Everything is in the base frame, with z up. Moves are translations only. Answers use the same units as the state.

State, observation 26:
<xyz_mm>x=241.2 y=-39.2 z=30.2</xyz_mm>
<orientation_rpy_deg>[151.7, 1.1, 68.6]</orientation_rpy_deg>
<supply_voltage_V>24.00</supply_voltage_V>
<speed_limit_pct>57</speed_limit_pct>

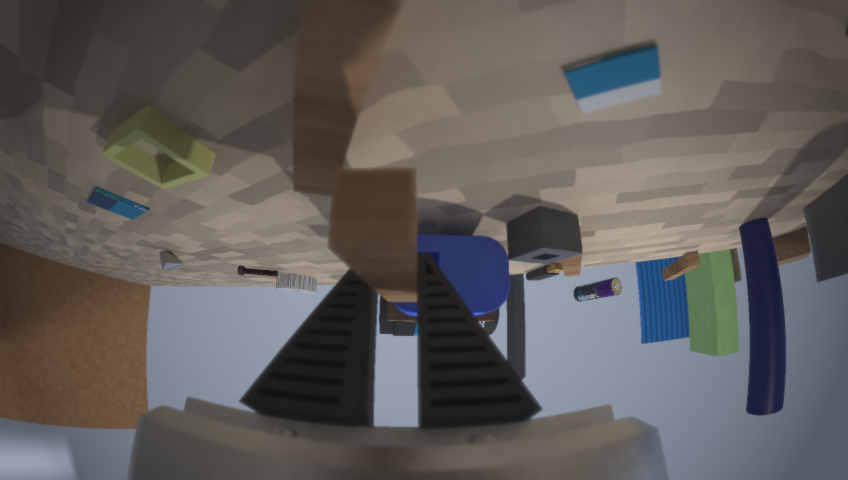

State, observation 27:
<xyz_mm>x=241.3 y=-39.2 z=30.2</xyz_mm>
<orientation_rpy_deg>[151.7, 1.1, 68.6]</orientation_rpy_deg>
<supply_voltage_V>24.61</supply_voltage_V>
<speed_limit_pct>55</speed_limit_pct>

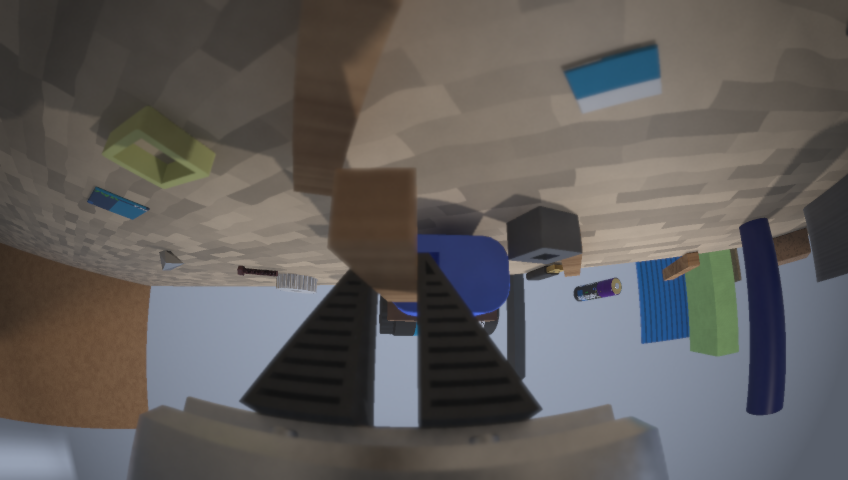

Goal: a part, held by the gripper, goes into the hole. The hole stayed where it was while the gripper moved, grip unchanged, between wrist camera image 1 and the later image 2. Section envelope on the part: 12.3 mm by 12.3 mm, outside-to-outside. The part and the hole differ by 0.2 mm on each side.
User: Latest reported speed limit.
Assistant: 55%

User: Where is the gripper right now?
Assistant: x=241.3 y=-39.2 z=30.2
